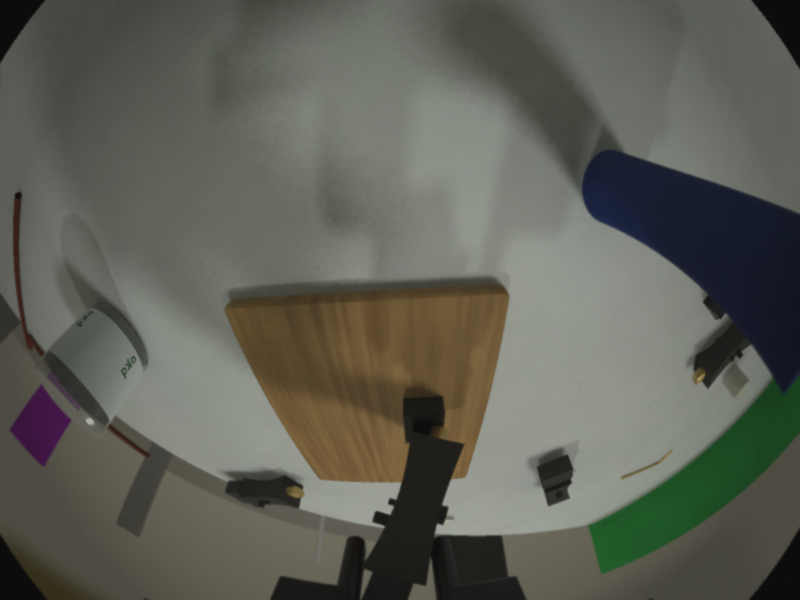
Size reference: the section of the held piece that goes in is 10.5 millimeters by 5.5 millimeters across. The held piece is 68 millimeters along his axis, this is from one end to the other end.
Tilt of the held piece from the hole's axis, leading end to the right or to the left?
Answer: right
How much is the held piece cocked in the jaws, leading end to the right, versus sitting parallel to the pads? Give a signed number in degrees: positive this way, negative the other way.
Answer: 18
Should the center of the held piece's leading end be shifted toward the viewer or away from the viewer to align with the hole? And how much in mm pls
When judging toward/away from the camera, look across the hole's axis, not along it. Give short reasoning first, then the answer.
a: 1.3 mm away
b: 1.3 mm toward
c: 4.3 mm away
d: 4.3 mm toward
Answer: Leading end at [439, 432], hole at [424, 429]
Gap along the axis ≈ 1.2 mm
Pushed straight in, it lands at [439, 429]
Its miss has a component of 1.9 px away from the viewer
Scale that way ≈ 1.51 px/mm
Offset = 1.9 / 1.51 = 1.3 mm
Answer: b
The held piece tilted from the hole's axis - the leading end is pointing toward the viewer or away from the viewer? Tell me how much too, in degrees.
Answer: toward, 4 degrees
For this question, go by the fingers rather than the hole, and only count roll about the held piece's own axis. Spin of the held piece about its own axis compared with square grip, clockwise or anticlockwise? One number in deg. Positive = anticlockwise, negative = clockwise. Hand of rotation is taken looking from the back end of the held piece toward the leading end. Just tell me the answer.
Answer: 1
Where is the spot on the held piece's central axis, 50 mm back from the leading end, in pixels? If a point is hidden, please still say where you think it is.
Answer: [393, 577]
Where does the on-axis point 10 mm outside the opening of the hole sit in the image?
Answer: [425, 455]
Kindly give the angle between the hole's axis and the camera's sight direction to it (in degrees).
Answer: 58 degrees
